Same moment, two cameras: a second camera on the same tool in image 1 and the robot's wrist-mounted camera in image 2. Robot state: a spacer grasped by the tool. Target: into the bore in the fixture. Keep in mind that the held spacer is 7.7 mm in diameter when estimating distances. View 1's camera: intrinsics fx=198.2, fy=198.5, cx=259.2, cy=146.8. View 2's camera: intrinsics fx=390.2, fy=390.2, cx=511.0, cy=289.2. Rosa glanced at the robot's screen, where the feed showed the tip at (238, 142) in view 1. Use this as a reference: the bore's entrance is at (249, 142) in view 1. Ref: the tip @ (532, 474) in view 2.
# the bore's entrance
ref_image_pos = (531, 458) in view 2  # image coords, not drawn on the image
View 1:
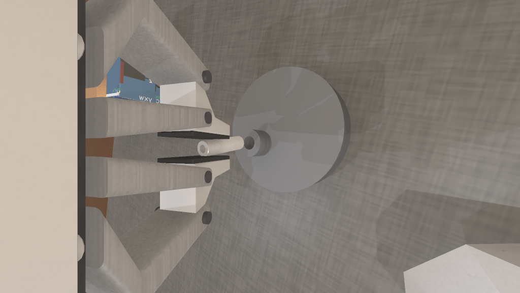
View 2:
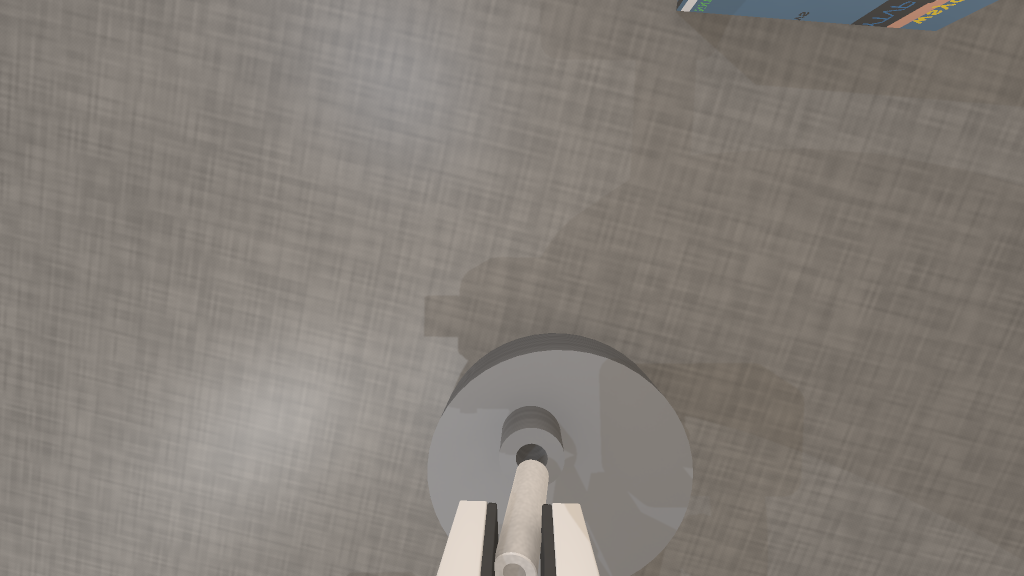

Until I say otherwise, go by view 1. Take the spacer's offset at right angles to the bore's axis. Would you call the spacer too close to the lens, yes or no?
No
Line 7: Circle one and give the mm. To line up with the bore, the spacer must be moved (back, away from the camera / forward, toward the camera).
Forward, toward the camera, 1.1 mm
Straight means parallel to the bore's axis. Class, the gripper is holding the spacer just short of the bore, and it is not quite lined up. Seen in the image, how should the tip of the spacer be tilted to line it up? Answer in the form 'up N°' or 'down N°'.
down 7°
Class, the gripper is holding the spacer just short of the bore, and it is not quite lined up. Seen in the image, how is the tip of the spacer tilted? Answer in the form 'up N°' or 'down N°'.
up 7°
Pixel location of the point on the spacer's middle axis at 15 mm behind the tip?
(220, 145)
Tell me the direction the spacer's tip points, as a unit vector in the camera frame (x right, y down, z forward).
[0.55, -0.13, 0.83]
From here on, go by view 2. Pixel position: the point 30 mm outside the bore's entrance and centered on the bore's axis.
(534, 555)
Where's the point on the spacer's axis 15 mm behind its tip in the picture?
(523, 522)
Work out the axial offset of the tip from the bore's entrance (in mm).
8.3
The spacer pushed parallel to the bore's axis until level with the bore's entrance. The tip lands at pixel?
(531, 454)
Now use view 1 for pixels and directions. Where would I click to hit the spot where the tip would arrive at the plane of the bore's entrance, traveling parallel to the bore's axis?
(247, 142)
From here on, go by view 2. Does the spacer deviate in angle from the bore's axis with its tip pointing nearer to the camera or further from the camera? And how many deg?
1° nearer
